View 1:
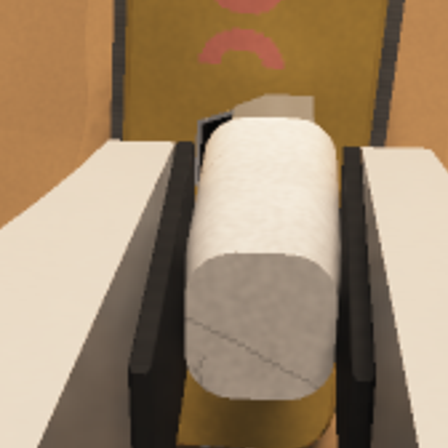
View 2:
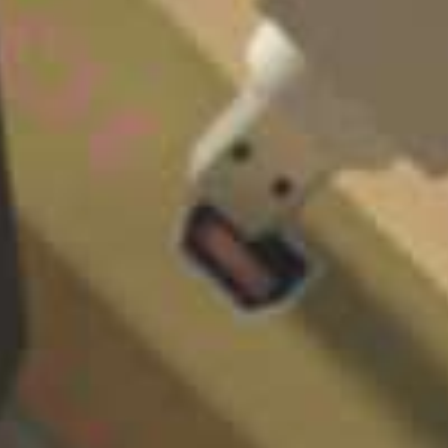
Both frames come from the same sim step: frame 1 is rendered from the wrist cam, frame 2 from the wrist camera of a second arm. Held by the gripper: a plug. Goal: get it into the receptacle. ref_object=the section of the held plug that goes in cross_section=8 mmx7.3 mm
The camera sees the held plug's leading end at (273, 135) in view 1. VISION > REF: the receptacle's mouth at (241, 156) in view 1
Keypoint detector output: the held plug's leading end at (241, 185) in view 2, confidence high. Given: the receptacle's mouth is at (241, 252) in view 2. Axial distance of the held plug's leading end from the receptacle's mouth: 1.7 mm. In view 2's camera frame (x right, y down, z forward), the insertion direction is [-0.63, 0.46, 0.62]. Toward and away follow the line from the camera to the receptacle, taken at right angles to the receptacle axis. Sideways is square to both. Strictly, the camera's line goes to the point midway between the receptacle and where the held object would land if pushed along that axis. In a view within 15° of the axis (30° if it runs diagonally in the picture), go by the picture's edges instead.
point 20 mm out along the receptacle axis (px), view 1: (230, 251)
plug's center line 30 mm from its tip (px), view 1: (263, 276)
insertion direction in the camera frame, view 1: [0.05, -0.50, 0.86]
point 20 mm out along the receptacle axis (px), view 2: (406, 101)
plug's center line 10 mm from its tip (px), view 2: (318, 106)
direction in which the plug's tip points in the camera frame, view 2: [-0.61, 0.48, 0.63]
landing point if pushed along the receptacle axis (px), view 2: (228, 197)
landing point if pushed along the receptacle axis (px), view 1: (273, 128)
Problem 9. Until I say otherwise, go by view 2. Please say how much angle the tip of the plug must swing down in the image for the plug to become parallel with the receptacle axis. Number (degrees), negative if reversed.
-2
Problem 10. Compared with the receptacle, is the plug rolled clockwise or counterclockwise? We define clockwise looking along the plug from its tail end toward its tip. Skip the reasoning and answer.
counterclockwise
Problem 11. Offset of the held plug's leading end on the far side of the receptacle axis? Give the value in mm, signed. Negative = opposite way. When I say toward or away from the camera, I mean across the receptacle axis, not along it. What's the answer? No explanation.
3
